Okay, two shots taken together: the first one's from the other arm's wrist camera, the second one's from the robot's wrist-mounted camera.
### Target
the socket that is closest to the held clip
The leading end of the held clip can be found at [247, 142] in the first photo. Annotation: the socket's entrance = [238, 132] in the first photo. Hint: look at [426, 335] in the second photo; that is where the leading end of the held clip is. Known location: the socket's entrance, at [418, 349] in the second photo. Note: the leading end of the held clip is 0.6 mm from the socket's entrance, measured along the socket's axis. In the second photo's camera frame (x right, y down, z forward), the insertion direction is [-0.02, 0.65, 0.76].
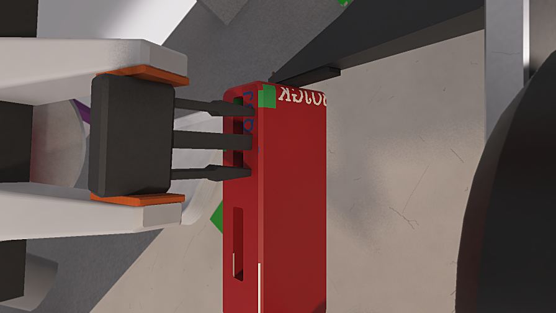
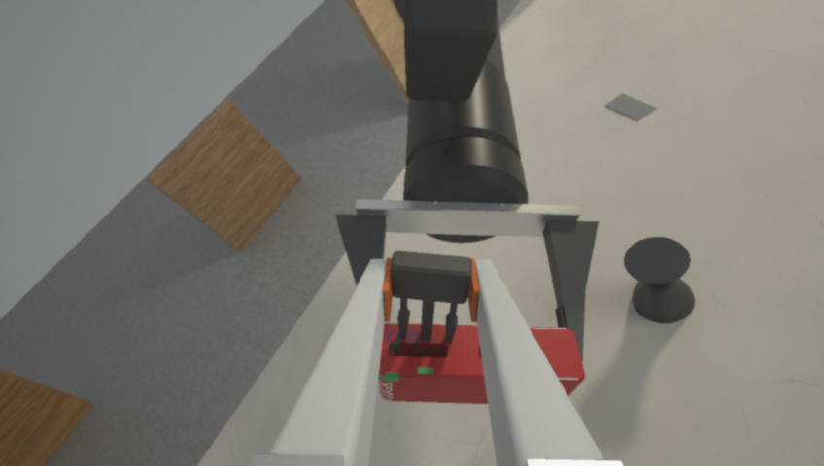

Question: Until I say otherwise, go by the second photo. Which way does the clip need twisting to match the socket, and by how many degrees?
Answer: Counterclockwise, 5°
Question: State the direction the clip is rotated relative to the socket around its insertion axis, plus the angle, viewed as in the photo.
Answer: clockwise, 5°
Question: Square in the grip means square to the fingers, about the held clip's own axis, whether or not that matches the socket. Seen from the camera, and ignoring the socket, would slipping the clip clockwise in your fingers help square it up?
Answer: No
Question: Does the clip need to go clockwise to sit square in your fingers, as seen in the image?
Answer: No
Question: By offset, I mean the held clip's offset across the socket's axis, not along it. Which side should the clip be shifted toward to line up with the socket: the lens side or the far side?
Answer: the lens side
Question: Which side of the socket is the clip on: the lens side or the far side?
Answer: the far side
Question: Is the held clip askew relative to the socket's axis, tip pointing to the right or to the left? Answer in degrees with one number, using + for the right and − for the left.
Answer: 1
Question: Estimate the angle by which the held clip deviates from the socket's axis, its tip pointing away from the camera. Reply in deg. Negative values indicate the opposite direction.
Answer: -6
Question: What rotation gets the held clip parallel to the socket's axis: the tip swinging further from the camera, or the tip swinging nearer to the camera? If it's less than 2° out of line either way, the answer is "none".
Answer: Further
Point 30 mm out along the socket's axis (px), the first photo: [143, 127]
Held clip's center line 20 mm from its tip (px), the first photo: [190, 139]
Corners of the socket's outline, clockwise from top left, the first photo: [232, 97], [243, 95], [243, 169], [232, 168]
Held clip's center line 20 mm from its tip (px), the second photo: [428, 304]
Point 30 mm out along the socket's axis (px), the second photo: [420, 311]
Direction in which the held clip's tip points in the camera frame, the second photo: [-0.02, 0.73, 0.68]
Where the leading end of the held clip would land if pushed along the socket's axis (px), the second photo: [426, 335]
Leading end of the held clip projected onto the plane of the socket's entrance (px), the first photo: [248, 142]
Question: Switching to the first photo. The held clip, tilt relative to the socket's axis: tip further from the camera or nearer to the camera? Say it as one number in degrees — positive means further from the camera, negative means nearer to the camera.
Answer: 6
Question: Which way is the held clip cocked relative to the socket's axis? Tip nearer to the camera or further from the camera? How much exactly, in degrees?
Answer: 6° further
